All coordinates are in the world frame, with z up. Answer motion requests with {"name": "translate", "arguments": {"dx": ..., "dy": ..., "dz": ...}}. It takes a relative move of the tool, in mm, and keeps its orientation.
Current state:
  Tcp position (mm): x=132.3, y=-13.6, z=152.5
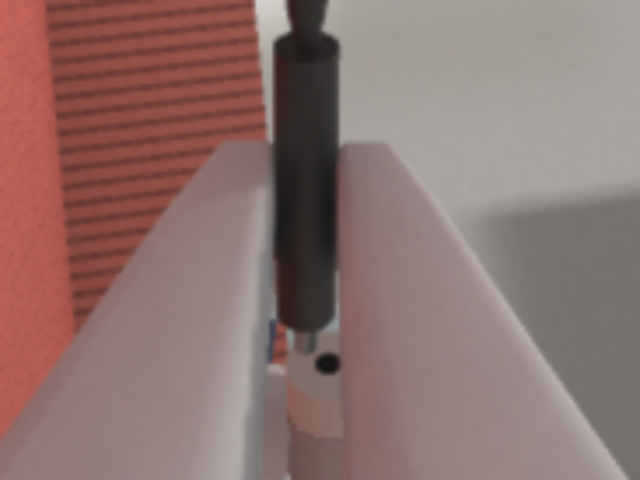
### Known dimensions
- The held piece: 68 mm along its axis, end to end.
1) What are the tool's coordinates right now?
x=132.3, y=-13.6, z=152.5

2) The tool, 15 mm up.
{"name": "translate", "arguments": {"dx": 0.0, "dy": 0.0, "dz": 15.0}}
